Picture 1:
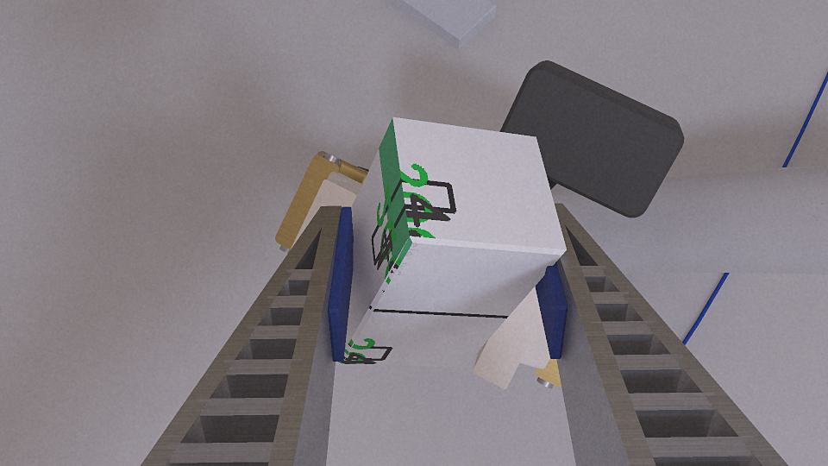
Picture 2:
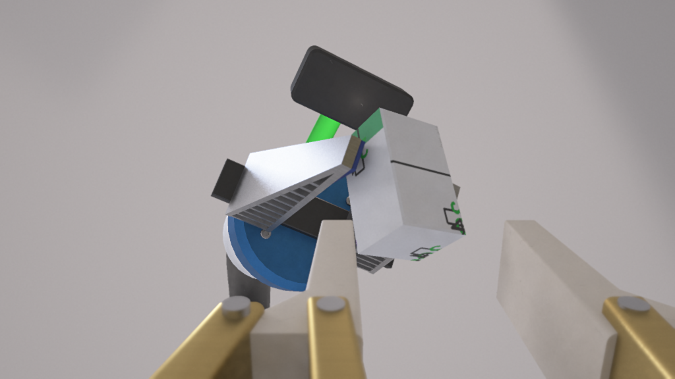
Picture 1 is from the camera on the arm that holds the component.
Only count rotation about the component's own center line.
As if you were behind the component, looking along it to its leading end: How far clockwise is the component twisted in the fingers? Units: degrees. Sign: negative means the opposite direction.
+19
